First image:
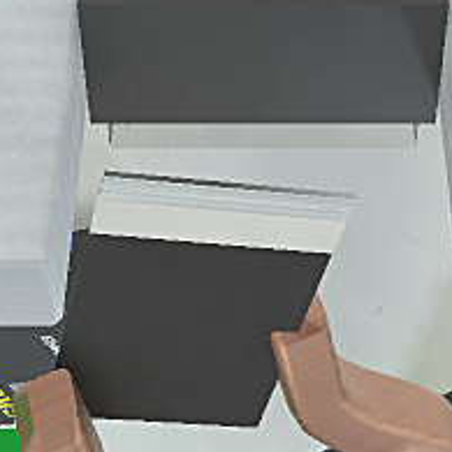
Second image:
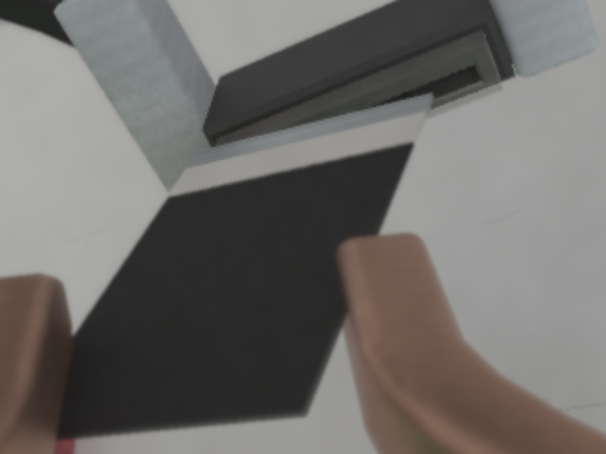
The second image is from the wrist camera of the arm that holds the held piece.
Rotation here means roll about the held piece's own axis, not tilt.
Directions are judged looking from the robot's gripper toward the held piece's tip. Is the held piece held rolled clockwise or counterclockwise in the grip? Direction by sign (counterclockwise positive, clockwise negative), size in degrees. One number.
+18
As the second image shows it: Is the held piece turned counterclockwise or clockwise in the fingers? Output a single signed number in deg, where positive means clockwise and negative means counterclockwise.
-18
